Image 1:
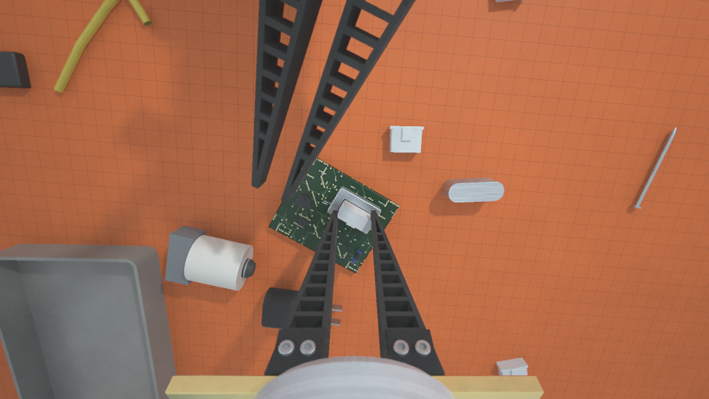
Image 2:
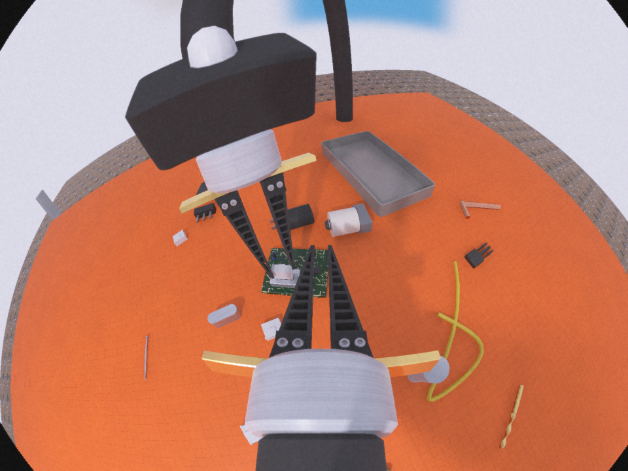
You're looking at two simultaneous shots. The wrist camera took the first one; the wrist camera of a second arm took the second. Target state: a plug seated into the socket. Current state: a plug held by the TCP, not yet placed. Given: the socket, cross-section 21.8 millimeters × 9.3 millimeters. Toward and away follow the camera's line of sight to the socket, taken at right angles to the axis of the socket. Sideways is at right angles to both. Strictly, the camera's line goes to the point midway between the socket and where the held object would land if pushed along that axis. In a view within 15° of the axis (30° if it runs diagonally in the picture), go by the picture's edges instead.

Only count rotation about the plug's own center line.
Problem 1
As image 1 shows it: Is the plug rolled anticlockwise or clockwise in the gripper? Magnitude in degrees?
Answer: 30 deg clockwise
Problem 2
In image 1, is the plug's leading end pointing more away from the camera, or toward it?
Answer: away
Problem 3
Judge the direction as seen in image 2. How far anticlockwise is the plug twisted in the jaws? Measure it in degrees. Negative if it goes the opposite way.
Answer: -30
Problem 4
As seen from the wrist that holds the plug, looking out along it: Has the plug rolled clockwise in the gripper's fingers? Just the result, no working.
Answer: yes
